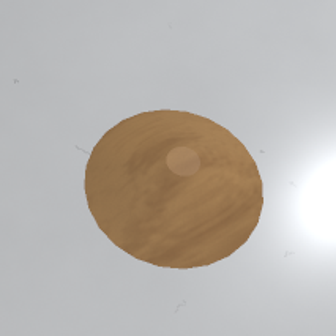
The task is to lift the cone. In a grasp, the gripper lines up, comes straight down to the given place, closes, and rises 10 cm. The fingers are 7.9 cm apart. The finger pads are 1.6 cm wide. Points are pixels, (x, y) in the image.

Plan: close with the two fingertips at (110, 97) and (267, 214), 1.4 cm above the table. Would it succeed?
No.
